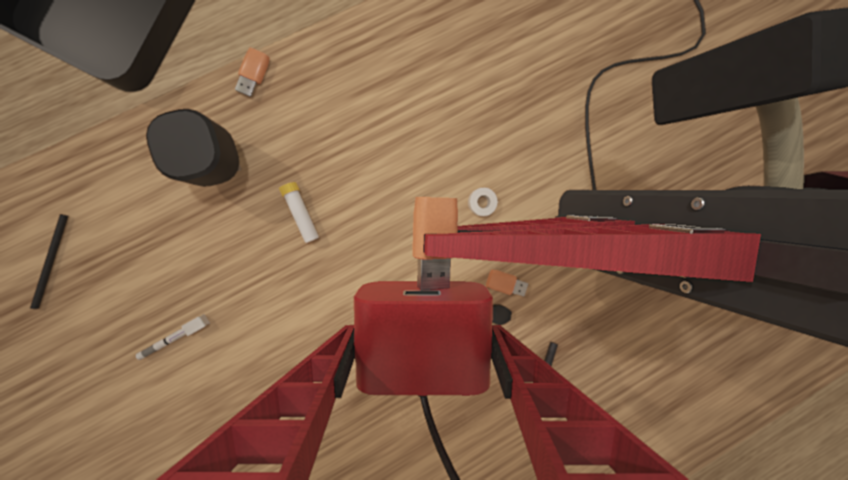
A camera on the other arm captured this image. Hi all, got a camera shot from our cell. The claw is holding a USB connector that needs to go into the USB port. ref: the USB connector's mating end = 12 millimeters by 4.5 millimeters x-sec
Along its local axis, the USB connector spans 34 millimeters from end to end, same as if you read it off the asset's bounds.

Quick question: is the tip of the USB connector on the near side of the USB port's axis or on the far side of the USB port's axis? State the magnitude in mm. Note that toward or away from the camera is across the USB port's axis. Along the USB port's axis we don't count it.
far side, 5.5 mm
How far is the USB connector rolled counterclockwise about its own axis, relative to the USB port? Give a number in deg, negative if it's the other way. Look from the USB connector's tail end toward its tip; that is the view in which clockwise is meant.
+20
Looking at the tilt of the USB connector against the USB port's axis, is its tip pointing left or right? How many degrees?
left, 2°
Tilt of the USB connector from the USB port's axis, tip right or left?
left
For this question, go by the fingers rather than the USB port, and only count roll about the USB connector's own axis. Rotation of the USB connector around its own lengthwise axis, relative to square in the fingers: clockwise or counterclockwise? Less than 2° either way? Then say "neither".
counterclockwise
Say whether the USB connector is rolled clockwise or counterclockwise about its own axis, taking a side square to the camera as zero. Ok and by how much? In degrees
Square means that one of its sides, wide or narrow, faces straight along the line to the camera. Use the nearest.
counterclockwise, 22°
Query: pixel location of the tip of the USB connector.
(433, 287)
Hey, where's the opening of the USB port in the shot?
(421, 292)
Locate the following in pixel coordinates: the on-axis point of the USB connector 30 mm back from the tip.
(436, 209)
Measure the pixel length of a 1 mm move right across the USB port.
2.7
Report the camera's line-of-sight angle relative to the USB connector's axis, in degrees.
74°
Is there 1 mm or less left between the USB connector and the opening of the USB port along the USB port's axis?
yes
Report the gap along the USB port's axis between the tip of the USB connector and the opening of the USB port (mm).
0.3 mm
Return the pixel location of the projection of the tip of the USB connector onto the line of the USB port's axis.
(421, 292)
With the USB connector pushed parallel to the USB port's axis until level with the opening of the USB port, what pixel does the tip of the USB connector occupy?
(433, 288)
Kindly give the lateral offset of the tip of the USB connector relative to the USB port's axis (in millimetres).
7.0 mm
